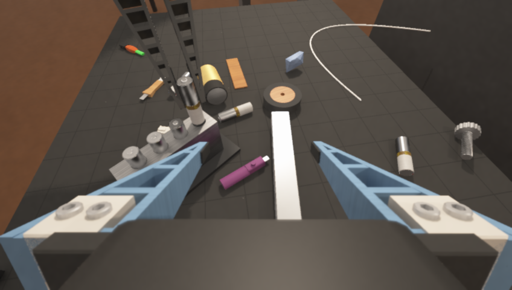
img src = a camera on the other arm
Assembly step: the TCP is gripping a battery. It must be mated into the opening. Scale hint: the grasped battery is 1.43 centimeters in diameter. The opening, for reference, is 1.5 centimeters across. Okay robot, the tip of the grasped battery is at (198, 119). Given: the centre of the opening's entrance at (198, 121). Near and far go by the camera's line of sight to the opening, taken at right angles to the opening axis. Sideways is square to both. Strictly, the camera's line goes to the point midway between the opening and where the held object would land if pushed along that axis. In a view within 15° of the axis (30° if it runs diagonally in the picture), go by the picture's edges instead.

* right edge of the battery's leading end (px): (204, 118)
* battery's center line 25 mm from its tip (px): (192, 102)
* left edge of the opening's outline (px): (192, 123)
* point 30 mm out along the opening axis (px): (191, 100)
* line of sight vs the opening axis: 46°
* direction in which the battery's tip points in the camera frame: [0.02, 0.60, 0.80]
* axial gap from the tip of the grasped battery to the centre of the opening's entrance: 2.8 mm
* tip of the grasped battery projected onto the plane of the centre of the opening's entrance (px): (198, 121)

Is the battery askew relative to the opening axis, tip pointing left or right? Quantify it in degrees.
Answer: 0°

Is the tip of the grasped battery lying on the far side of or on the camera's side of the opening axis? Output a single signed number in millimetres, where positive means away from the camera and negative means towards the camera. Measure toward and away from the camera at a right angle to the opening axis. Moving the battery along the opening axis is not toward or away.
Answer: -0.1

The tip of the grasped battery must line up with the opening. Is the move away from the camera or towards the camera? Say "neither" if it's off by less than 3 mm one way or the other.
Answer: neither
